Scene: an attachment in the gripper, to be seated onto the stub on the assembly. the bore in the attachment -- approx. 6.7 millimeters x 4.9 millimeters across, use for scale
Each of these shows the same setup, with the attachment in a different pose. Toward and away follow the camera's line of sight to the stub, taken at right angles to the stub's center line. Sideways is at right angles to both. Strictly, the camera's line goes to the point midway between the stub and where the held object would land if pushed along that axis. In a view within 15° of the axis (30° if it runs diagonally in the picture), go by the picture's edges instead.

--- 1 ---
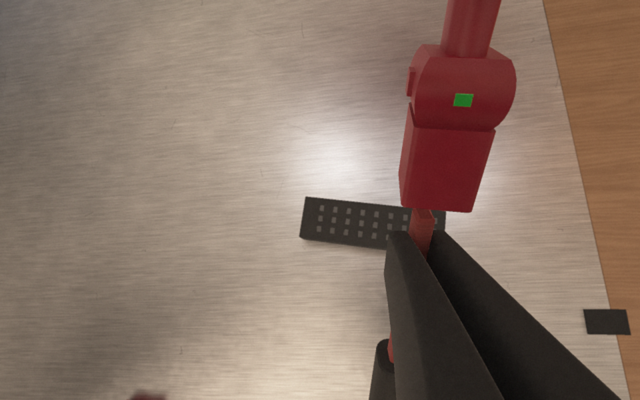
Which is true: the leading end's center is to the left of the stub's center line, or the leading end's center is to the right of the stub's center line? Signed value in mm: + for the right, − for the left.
+1
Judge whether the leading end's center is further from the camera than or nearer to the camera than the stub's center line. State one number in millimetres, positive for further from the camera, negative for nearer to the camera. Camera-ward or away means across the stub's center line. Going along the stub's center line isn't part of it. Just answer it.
-2
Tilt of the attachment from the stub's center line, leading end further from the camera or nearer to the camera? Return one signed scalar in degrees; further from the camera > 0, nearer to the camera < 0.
-2

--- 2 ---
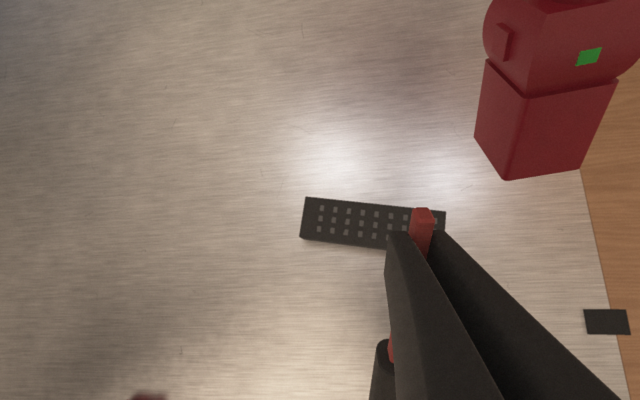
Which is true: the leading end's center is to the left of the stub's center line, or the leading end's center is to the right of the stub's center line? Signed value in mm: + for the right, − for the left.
+17
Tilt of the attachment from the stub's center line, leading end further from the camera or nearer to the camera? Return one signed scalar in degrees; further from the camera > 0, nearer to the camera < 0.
+13

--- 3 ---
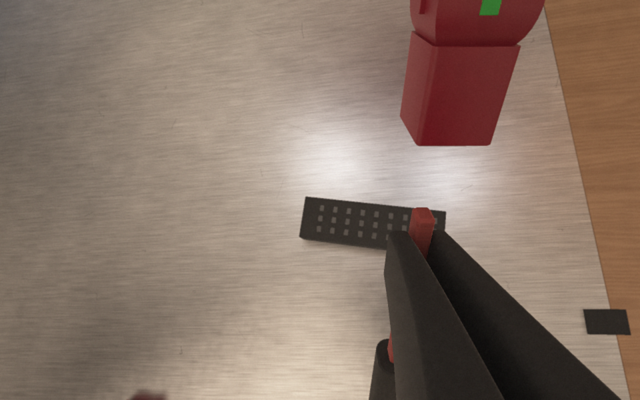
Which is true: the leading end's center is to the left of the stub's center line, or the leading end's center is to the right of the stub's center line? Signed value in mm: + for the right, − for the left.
0
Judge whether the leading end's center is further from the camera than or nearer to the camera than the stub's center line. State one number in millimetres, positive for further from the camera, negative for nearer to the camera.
0
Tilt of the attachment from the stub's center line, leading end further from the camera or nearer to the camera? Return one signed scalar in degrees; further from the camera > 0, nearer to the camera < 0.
0

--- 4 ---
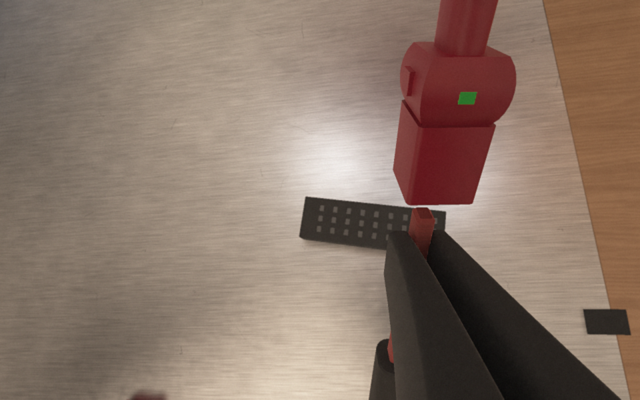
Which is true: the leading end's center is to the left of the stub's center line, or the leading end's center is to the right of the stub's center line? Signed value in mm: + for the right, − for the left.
0
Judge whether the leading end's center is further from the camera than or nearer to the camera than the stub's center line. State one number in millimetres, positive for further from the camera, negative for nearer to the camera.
0
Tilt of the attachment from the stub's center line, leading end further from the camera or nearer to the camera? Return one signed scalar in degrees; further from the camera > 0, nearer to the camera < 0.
0

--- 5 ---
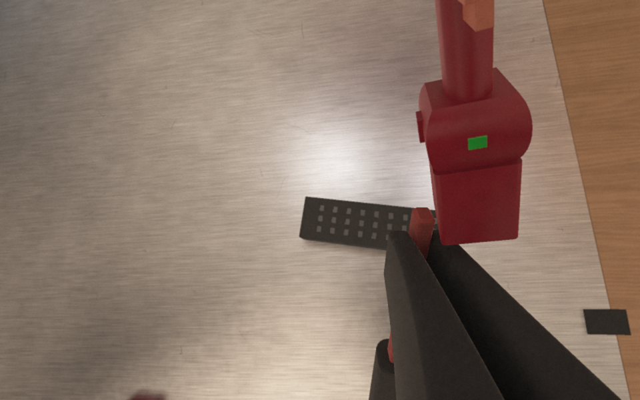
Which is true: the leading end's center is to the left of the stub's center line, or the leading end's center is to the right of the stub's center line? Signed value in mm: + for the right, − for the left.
+11
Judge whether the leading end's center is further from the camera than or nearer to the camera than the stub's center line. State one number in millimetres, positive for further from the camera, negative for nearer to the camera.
-4
